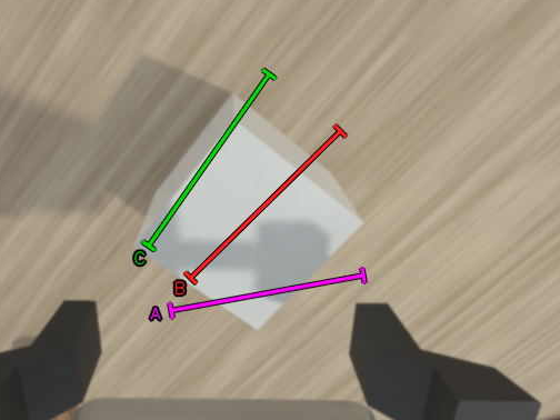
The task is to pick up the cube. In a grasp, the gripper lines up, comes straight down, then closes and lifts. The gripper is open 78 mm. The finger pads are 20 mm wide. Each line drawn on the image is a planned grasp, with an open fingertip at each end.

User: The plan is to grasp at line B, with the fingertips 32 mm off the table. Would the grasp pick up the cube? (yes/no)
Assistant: yes
